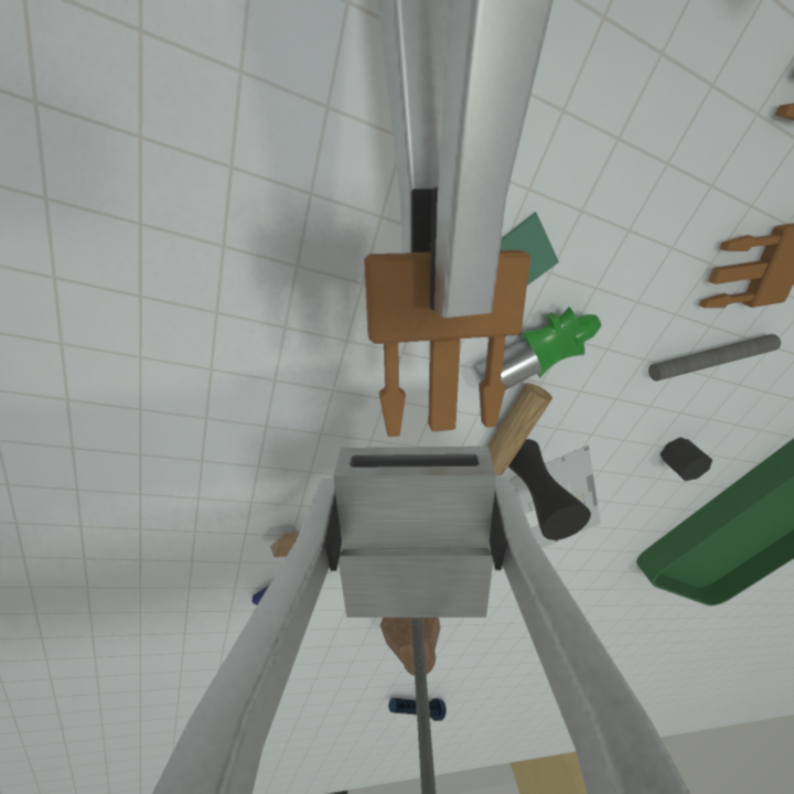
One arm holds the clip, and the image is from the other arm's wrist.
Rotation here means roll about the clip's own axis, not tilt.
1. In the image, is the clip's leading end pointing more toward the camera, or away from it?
away

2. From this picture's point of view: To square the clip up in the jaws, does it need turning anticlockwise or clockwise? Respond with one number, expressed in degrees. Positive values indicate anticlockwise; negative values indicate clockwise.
11

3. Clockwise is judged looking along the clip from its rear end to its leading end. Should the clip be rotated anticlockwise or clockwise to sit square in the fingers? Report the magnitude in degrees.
11 degrees anticlockwise
